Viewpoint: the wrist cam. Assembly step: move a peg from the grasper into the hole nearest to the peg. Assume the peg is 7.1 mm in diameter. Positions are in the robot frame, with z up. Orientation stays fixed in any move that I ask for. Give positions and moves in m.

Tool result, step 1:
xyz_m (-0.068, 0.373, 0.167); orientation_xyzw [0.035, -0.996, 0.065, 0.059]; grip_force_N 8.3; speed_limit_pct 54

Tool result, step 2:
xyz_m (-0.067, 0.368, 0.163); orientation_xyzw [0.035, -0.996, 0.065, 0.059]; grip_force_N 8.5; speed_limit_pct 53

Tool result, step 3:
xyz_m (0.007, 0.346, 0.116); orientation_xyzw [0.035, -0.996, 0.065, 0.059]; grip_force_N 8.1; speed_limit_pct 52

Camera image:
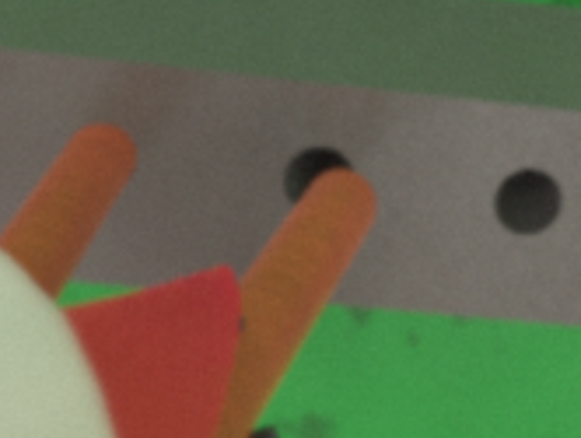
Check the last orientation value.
[0.035, -0.996, 0.065, 0.059]
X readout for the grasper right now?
0.007
